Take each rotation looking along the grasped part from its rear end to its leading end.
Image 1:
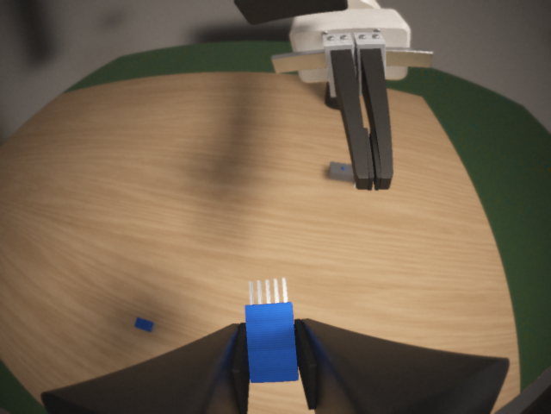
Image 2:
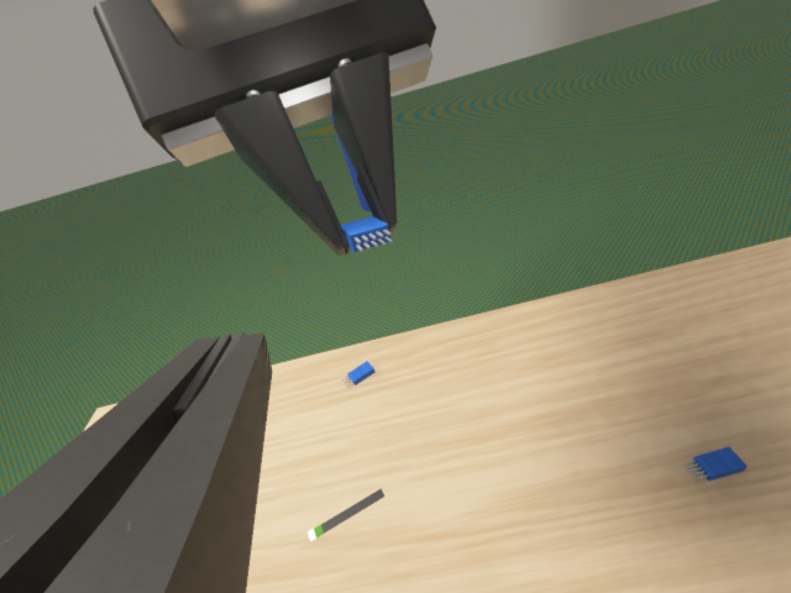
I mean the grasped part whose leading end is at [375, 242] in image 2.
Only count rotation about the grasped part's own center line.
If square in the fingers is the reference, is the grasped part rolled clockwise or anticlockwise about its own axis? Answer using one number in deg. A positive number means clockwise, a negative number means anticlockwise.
-7
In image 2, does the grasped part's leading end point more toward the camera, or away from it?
Toward
